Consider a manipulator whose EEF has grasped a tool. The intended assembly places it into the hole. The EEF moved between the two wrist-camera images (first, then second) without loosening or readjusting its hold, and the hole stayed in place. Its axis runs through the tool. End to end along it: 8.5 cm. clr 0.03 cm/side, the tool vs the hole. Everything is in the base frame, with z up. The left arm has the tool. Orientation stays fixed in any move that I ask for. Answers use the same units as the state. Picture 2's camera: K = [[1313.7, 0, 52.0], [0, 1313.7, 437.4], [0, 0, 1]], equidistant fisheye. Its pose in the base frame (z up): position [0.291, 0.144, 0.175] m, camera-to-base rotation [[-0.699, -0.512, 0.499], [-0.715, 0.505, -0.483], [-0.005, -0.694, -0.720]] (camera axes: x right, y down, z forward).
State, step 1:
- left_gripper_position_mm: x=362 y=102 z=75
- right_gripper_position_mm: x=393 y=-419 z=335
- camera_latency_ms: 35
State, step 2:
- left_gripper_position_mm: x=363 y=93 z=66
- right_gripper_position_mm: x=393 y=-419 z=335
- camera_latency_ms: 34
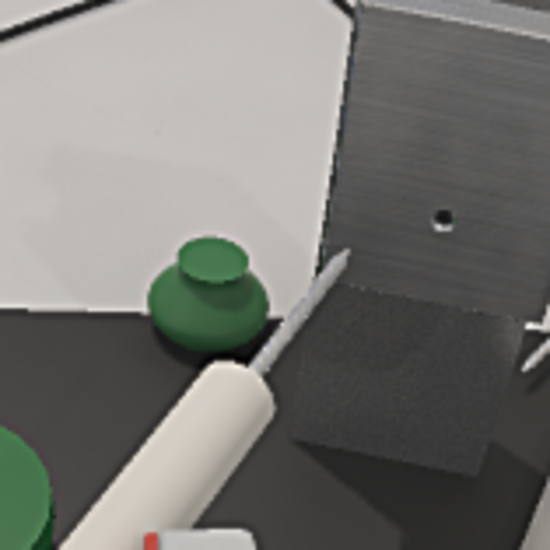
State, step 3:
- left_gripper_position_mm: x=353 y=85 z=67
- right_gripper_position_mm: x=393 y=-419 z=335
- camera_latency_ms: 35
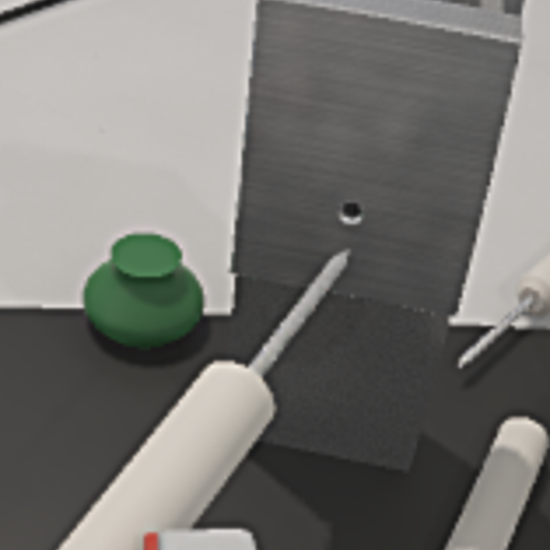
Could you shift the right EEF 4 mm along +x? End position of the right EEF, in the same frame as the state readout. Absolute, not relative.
x=397 y=-419 z=335

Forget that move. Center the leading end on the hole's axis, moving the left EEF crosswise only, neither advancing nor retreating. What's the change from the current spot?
x=0 y=0 z=1
